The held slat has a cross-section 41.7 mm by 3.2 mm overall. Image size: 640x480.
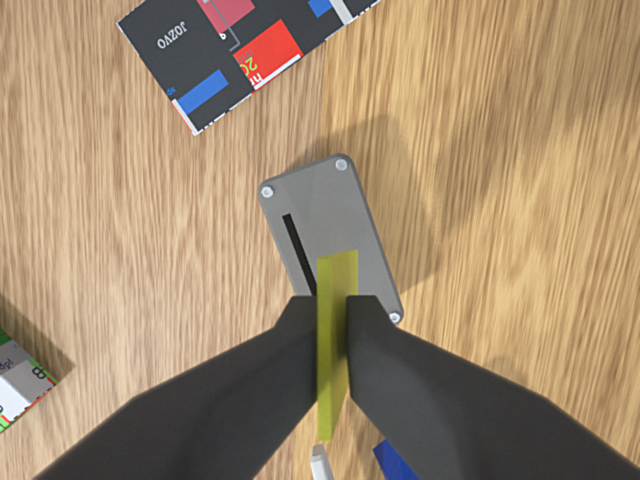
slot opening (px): (302, 258)
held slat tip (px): (354, 302)
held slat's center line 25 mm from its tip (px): (346, 314)
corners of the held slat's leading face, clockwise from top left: (350, 249), (358, 249), (358, 354), (350, 354)
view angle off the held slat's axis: 11°
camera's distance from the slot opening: 17.9 cm
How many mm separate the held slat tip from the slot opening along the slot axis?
Unclear when looking along the axis: roughly 20 to 39 mm. A side view would help.
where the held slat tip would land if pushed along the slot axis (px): (350, 283)
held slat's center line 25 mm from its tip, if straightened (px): (358, 326)
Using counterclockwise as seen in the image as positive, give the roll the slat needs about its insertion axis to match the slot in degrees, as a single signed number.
19
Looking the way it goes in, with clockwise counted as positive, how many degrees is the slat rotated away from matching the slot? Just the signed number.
+19
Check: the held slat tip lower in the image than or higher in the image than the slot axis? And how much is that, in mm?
11.8 mm lower
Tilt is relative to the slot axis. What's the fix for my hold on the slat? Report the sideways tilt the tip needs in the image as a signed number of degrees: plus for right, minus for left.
-9°
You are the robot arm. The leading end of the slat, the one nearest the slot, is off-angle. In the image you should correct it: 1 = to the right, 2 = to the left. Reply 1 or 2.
2
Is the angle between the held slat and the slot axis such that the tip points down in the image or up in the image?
down
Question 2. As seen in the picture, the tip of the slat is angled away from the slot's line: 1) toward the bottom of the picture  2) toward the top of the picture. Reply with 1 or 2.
1
